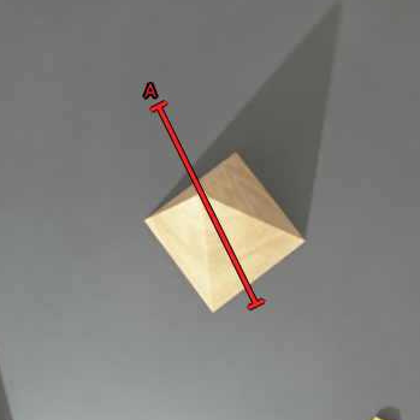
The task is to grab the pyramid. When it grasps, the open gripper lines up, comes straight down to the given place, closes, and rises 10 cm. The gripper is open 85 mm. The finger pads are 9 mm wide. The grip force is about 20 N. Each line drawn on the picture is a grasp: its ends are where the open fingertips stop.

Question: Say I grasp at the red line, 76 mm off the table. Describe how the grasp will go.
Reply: It's held firmly, and lifts cleanly.
